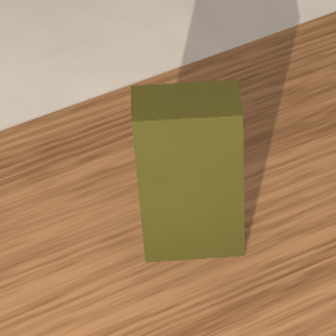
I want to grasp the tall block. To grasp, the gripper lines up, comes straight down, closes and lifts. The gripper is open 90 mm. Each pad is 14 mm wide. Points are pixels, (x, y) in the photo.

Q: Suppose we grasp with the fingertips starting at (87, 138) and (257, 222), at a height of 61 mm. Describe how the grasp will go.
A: It slips out as the fingers close.
